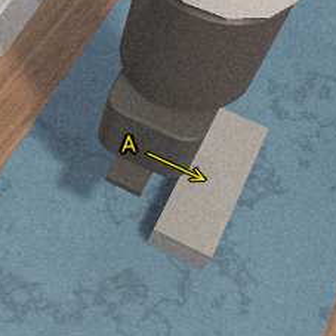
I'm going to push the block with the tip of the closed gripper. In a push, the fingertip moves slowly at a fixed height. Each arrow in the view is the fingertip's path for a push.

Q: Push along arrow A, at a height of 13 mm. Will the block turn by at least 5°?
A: No
